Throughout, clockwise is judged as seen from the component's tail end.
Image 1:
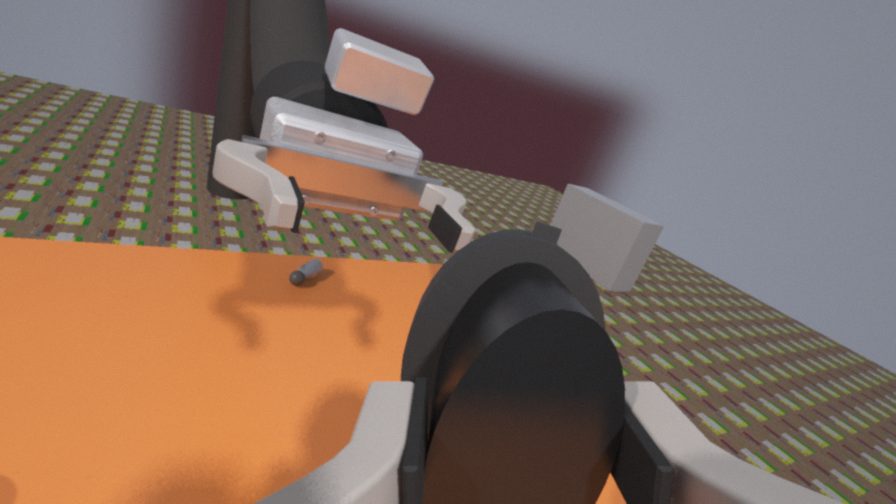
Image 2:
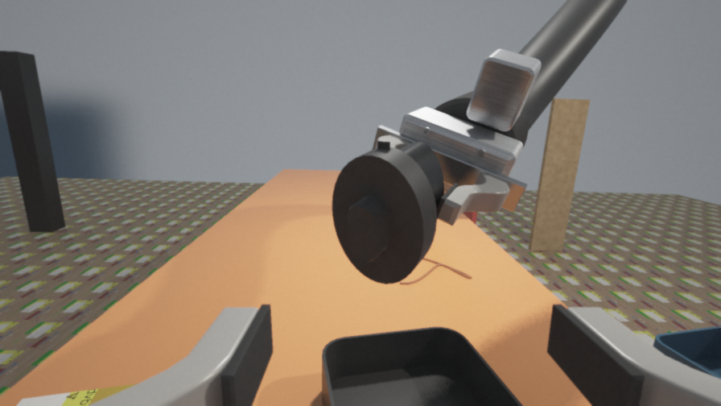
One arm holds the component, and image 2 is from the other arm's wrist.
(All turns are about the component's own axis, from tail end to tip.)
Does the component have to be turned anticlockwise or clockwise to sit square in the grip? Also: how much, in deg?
anticlockwise, 18°
